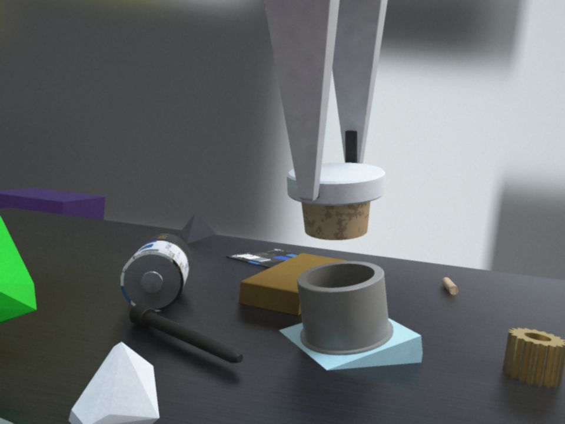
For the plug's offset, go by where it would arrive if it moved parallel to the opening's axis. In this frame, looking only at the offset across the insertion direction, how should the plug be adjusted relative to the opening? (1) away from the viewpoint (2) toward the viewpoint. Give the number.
2
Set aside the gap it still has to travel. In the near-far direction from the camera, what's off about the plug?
It's too far from the camera.
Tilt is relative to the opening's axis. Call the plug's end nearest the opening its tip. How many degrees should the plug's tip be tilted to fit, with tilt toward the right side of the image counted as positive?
6°
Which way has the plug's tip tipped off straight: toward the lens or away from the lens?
Away from the lens, by 3°.
